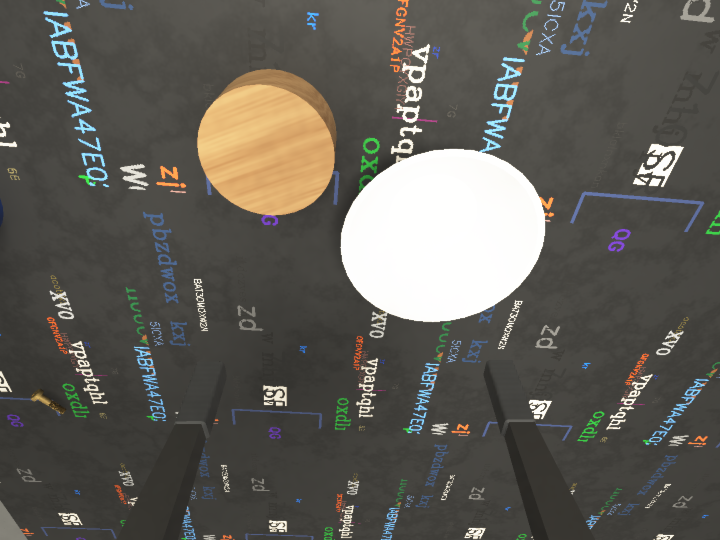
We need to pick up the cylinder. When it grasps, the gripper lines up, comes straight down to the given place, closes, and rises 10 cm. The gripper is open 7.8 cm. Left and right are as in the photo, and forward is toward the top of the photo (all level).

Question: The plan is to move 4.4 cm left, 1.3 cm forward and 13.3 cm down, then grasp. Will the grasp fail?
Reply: No.
